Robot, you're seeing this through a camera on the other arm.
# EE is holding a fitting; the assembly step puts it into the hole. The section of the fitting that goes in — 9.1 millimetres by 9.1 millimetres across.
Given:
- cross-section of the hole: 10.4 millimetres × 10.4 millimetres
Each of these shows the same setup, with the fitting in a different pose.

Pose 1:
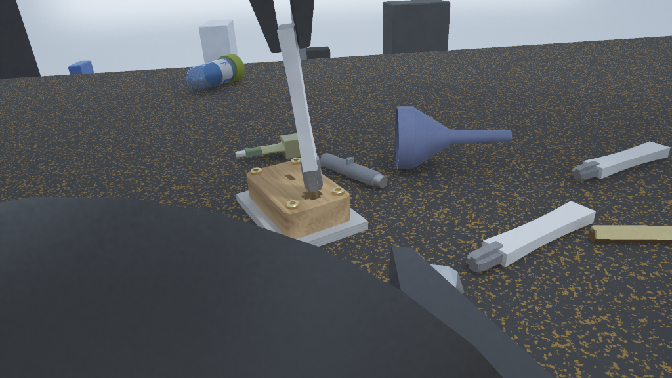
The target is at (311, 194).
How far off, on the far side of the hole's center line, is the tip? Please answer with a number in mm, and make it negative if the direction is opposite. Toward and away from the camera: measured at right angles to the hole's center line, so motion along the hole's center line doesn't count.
-1

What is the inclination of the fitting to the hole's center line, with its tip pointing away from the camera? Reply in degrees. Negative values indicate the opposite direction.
+3

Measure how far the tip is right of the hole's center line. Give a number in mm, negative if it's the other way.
+2

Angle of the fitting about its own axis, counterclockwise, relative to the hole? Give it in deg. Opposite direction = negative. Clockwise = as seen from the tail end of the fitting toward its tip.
-28

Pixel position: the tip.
(314, 188)

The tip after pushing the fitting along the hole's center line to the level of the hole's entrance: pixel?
(315, 195)

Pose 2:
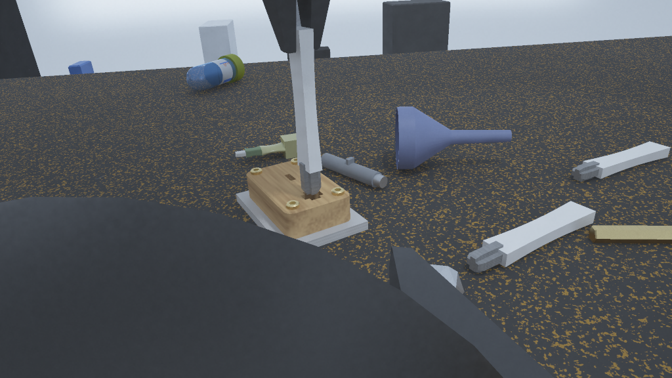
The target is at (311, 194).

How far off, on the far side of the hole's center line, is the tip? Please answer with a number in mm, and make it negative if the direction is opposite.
0

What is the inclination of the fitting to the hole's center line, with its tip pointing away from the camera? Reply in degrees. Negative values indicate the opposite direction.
0

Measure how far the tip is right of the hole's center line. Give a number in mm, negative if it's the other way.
0

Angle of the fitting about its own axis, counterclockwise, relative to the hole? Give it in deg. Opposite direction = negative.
0

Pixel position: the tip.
(311, 192)

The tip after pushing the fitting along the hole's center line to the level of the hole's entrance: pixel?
(311, 194)

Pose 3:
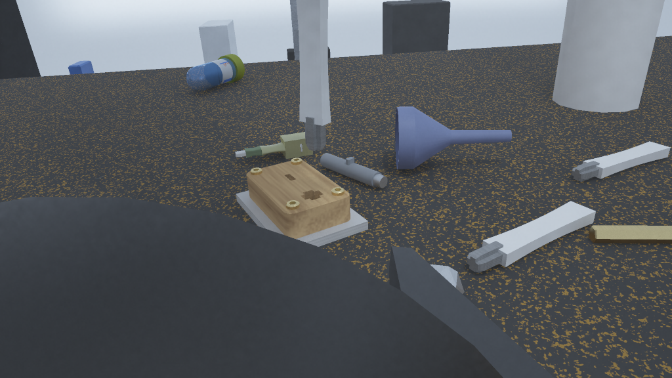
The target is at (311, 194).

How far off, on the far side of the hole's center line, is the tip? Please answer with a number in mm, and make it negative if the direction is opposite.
+2

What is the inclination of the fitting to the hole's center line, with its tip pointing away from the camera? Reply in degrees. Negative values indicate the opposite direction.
-1

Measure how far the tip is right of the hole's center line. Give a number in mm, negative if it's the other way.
+4

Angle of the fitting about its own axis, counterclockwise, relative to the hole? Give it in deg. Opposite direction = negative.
+27

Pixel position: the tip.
(315, 148)

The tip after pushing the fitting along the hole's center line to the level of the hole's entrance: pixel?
(318, 192)

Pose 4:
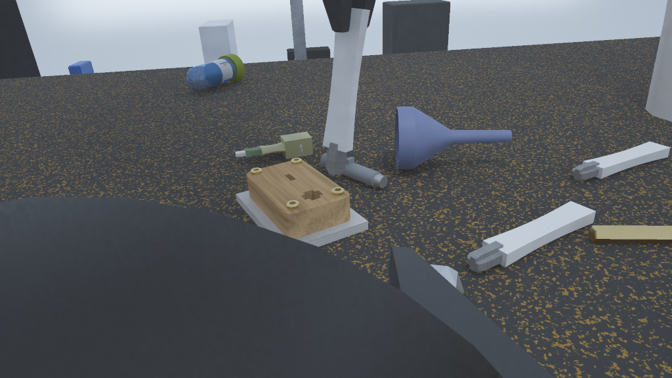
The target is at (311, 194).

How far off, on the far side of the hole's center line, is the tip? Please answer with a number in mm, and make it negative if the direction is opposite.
+5

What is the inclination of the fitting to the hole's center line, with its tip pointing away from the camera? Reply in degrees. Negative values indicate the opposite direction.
-3

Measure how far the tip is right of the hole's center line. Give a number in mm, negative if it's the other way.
+12

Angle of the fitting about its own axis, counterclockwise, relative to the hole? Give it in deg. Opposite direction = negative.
+27

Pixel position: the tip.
(334, 173)

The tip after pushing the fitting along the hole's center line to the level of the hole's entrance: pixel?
(335, 188)

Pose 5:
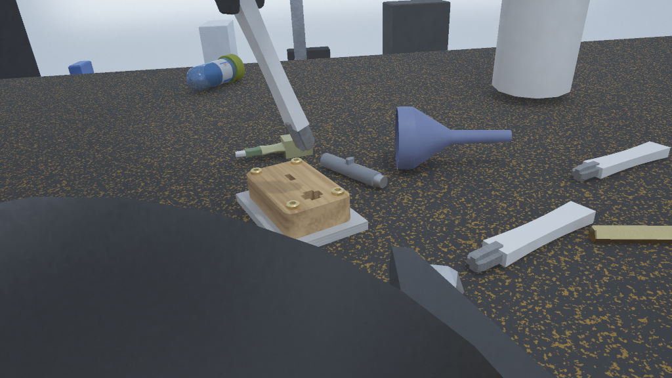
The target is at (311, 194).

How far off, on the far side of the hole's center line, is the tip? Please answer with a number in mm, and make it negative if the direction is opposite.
+5

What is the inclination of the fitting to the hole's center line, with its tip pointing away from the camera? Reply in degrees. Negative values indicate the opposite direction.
+9

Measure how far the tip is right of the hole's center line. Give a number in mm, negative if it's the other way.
-1

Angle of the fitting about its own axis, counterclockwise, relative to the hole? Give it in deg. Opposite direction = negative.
+2

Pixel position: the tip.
(307, 147)

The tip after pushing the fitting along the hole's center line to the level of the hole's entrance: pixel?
(310, 190)

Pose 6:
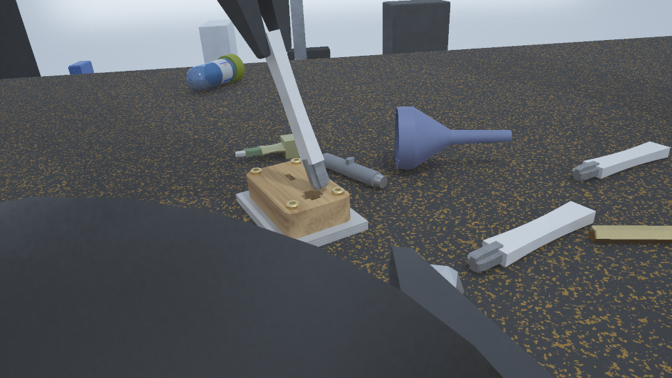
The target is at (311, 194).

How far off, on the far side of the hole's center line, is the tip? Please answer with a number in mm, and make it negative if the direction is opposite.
+3

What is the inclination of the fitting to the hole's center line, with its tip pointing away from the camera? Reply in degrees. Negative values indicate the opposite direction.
-15

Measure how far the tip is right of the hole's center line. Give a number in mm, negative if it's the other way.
+5

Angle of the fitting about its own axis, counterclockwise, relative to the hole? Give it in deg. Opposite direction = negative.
0

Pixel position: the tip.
(321, 187)

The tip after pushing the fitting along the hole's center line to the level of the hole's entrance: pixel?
(322, 191)

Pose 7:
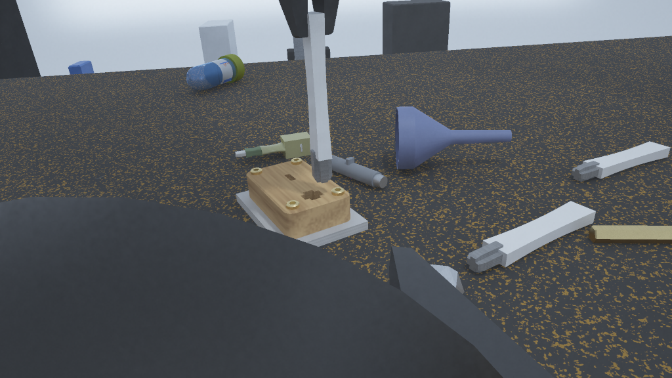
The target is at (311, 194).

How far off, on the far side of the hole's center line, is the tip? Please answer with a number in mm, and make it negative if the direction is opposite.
+1

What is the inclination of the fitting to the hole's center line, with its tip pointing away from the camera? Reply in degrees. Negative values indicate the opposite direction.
0

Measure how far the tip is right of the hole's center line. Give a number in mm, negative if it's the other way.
+6

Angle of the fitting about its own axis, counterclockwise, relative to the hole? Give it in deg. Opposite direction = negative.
-10

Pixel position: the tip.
(322, 180)

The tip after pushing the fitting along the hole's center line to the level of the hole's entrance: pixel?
(323, 193)

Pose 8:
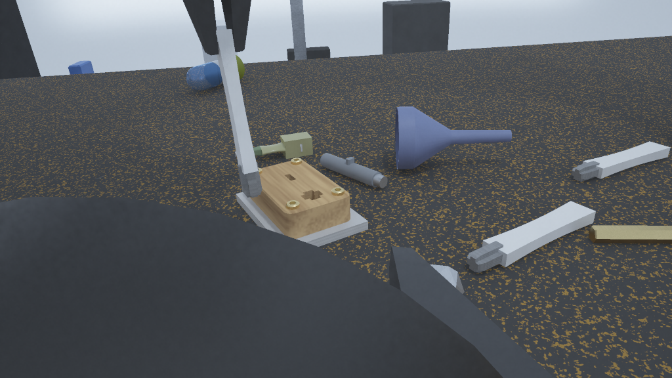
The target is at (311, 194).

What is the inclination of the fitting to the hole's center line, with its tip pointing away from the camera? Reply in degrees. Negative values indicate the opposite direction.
-8

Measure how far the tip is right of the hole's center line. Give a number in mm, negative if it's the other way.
-29

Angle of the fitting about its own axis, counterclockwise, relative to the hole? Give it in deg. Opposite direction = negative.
-7

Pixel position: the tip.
(253, 195)

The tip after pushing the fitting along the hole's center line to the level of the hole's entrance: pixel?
(253, 199)
